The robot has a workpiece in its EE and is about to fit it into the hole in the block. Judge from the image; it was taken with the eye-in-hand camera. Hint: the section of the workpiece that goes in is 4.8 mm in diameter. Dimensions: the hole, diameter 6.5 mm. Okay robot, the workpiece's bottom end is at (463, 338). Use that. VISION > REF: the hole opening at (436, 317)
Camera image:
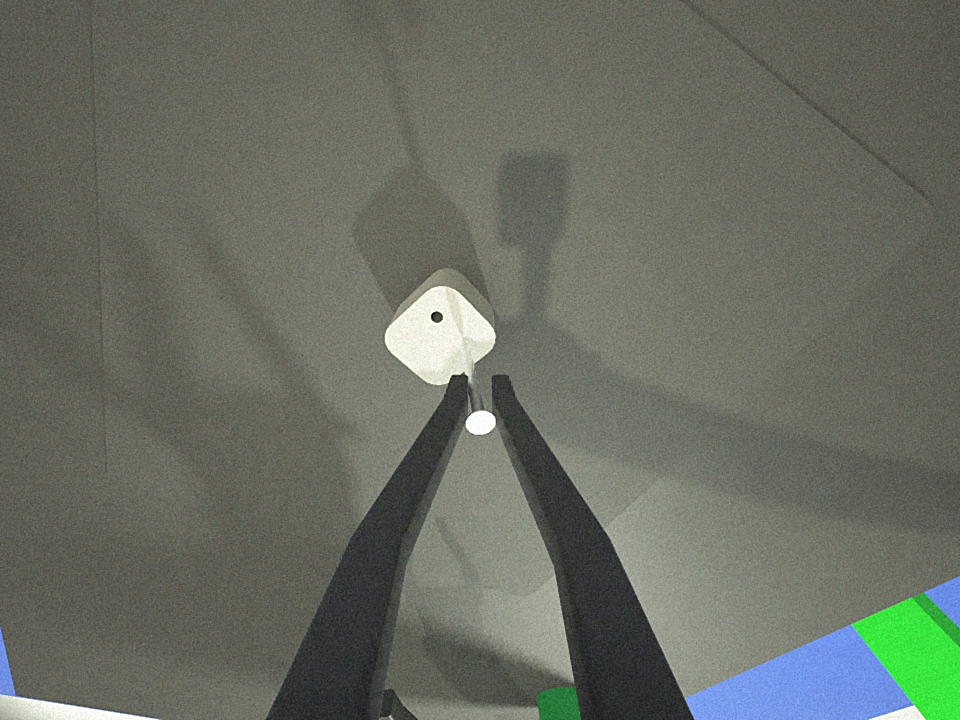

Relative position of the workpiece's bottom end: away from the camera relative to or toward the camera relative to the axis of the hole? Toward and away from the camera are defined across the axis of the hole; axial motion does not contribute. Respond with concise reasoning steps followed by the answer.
Tip at (463, 338), hole at (436, 317)
Gap along the axis ≈ 0.2 mm
Pushed straight in, it lands at (463, 338)
Its miss has a component of 16.2 px away from the camera
Scale that way ≈ 1.75 px/mm
Offset = 16.2 / 1.75 = 9.3 mm
Answer: Away

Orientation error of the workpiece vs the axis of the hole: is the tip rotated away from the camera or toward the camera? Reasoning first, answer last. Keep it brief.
Tip at (463, 338)
50 mm back along its center line: (474, 393)
If it were straight, that would be at (458, 394)
The difference has a component of 3.1 px toward the camera
At about 2.02 px/mm, that's 3.1 / 2.02 = 1.5 mm
Its tail end leans asin(1.5 / 50) = 2° that way, so its tip points away from the camera
Answer: Away

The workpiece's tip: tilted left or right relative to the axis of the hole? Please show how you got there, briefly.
Tip at (463, 338)
50 mm back along its center line: (474, 393)
If it were straight, that would be at (458, 394)
The difference has a component of 16.0 px right
At about 2.46 px/mm, that's 16.0 / 2.46 = 6.5 mm
Its tail end leans asin(6.5 / 50) = 7° that way, so its tip points left
Answer: Left

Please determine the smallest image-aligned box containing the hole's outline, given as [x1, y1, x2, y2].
[430, 311, 443, 322]

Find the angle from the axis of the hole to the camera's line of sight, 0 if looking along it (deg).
24

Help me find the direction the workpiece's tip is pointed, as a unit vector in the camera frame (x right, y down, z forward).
[-0.13, -0.50, 0.86]

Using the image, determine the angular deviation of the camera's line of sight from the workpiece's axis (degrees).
27

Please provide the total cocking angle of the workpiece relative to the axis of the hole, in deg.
8
